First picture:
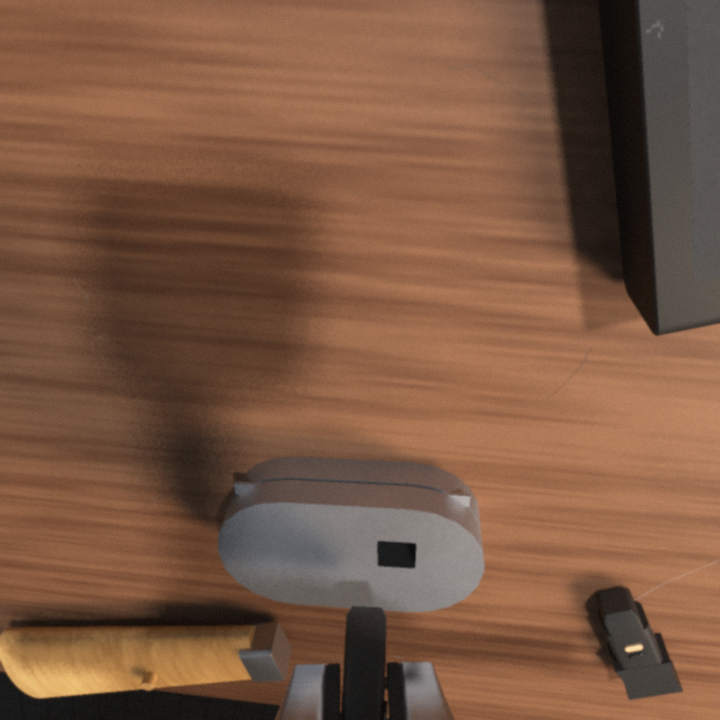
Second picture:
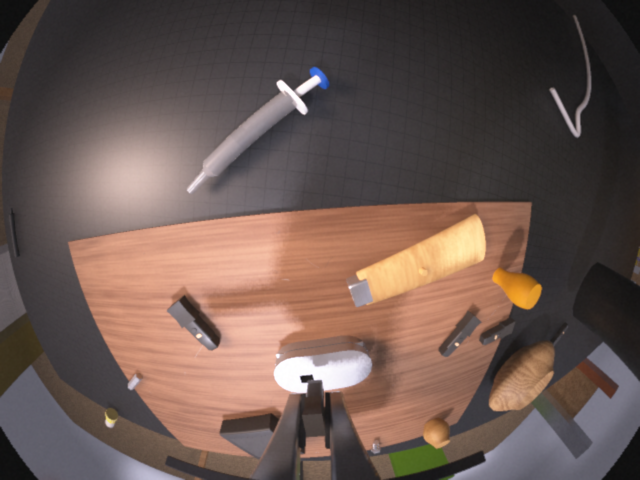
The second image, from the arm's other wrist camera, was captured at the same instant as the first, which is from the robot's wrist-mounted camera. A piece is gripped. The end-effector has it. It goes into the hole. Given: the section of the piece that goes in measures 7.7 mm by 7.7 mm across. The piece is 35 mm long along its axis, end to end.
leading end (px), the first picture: [367, 610]
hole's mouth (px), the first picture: [396, 554]
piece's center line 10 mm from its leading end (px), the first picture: [364, 667]
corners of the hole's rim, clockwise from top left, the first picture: [377, 540], [416, 543], [415, 568], [377, 566]
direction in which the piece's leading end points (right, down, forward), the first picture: [0.05, -0.79, 0.61]
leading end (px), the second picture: [315, 384]
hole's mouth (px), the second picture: [307, 379]
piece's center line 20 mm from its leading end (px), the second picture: [315, 405]
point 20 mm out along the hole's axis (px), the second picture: [308, 406]
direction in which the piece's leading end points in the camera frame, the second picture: [0.00, 0.08, 1.00]
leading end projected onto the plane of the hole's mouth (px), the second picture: [314, 371]
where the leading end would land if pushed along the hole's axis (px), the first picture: [370, 570]
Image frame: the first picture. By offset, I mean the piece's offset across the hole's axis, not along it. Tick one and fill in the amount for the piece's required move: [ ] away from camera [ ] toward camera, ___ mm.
Toward camera, 5.7 mm
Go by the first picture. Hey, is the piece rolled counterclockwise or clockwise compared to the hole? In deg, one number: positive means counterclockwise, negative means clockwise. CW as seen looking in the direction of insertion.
-1
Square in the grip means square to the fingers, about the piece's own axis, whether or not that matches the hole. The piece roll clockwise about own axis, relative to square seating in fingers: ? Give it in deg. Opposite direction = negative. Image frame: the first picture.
-1
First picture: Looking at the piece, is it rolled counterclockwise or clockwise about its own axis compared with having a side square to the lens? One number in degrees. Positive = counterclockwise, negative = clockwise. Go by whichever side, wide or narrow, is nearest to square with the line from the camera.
+1
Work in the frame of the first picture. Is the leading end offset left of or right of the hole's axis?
left
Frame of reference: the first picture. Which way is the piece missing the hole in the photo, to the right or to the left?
It's missing it to the left.
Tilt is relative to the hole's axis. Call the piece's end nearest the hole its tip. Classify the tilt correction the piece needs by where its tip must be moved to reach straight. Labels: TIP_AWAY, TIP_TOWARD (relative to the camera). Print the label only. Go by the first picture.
TIP_AWAY
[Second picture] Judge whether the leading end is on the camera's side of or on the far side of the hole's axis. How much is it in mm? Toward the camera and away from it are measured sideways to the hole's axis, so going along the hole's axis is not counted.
6.1 mm to the camera's side
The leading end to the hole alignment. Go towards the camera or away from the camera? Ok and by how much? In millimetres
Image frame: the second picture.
6.1 mm away
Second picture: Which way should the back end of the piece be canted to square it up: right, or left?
It should be canted right.
